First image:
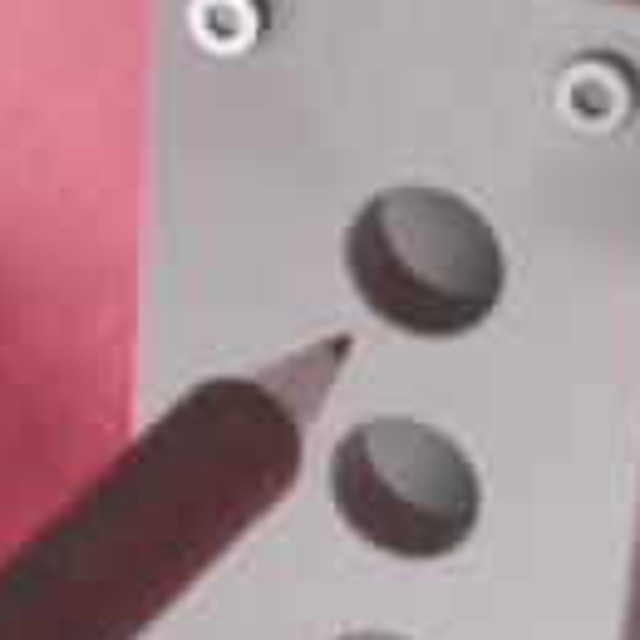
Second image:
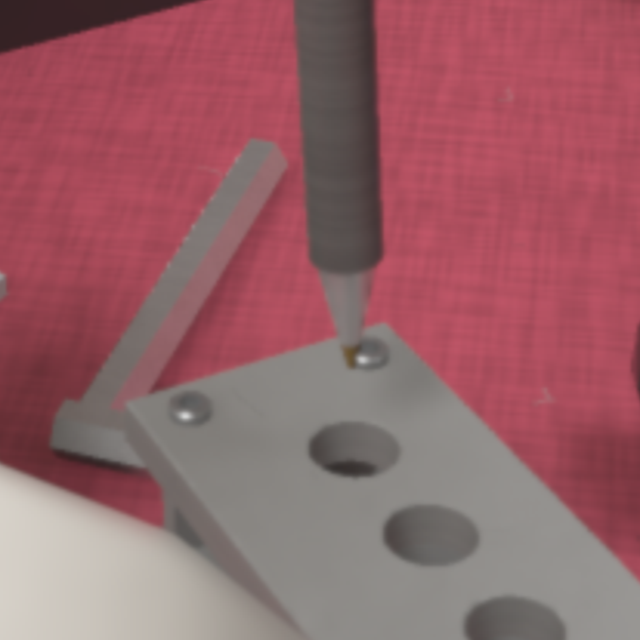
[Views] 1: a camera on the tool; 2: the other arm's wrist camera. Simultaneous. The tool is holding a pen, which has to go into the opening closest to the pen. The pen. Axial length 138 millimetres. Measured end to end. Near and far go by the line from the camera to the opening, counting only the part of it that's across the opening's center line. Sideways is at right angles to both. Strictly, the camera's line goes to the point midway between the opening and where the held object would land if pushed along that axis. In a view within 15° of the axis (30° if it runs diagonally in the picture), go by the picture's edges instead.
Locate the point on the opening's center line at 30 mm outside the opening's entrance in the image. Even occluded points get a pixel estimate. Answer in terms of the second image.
(362, 216)

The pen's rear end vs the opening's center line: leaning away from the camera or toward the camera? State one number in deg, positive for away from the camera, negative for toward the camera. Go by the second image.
0.7

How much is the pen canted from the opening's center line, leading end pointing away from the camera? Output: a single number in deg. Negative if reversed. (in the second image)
-0.7

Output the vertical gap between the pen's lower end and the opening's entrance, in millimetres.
10.9 mm

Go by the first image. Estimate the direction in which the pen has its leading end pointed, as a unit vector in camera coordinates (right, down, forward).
[0.50, -0.46, 0.73]

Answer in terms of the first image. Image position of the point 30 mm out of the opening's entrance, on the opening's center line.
(223, 501)

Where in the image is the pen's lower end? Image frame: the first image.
(347, 338)

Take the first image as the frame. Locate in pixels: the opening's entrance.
(424, 263)

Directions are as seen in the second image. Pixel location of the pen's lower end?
(351, 367)

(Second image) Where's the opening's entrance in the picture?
(354, 447)

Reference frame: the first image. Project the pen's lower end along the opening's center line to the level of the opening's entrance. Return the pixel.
(416, 258)

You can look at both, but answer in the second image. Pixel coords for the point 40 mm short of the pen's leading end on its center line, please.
(335, 33)

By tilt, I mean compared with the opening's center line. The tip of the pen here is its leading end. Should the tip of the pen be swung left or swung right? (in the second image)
It should be swung left.

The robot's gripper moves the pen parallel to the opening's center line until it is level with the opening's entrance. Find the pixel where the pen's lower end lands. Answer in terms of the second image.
(348, 447)
